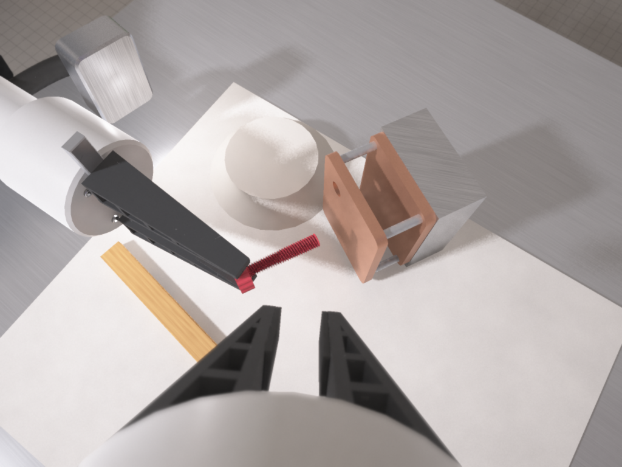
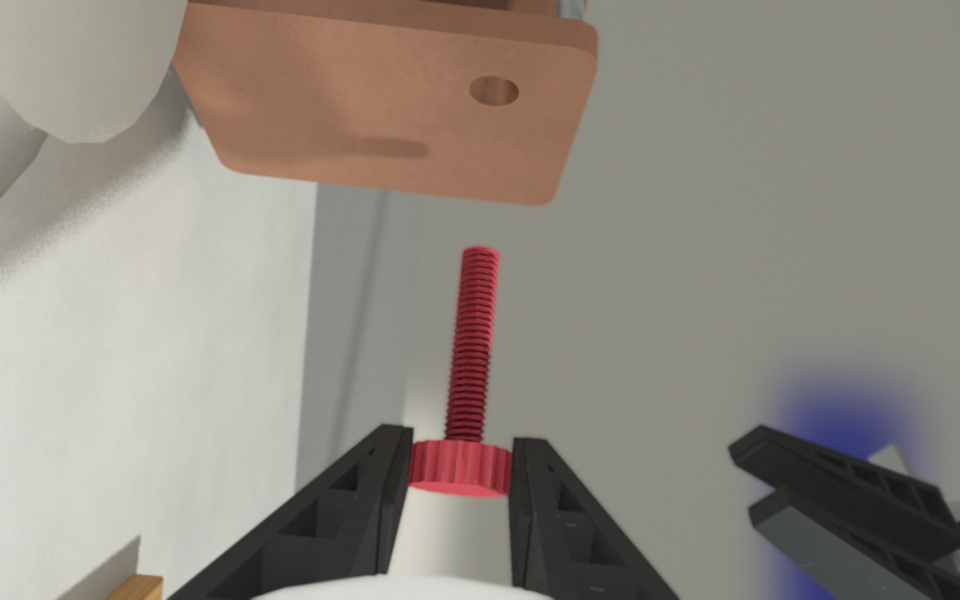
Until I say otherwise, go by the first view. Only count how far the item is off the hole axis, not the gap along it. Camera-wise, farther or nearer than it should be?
Nearer
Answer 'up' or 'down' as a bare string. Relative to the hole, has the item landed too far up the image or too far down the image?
down
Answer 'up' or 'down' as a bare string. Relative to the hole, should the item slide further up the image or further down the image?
up
